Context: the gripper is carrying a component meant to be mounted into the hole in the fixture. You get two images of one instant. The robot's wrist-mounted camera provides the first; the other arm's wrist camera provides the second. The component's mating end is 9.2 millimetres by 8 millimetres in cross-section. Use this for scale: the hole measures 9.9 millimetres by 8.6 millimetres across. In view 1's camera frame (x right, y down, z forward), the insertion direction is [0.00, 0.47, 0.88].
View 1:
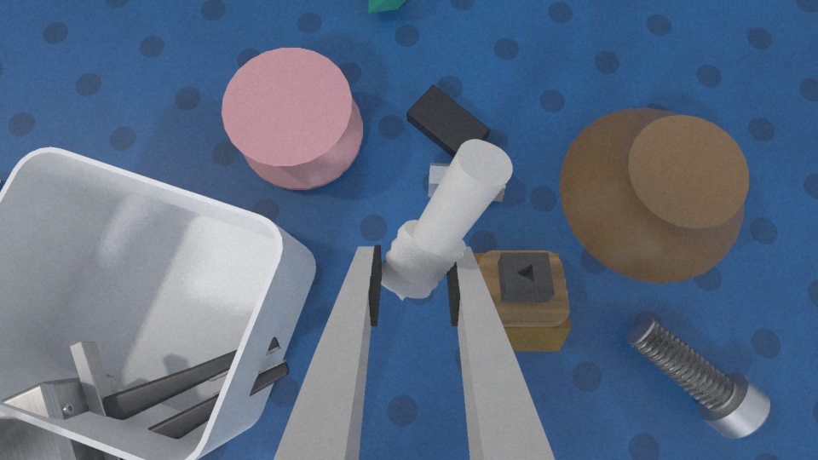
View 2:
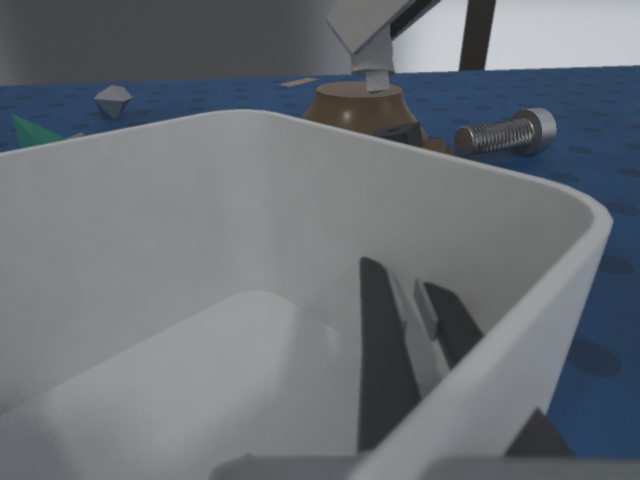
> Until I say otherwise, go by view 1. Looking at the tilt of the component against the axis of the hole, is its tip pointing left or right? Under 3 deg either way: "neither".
Left
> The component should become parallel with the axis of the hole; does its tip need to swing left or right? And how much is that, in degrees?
14 deg right
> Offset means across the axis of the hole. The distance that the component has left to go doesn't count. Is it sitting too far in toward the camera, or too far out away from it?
Too far in toward the camera
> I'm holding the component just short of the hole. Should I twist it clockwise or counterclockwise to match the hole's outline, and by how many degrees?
Counterclockwise, 15 degrees.
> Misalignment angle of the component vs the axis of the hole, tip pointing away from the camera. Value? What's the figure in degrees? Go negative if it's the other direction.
-6
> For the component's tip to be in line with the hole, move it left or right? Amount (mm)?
55.3 mm right
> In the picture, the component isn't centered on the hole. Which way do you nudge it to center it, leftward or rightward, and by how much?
Rightward, 55.3 mm
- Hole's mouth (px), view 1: (527, 272)
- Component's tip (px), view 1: (399, 289)
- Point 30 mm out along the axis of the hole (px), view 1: (542, 247)
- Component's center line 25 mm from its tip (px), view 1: (414, 267)
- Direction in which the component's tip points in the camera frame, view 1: [-0.26, 0.47, 0.84]
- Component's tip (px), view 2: (376, 91)
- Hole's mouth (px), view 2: (392, 130)
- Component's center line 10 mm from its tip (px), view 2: (373, 64)
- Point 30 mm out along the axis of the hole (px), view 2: (382, 72)
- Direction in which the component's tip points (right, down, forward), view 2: [0.13, 0.98, 0.14]
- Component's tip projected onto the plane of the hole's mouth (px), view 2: (389, 161)
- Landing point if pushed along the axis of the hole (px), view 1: (401, 309)
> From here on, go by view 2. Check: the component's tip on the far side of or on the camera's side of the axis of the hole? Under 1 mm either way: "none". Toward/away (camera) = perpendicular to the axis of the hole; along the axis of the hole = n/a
Camera's side
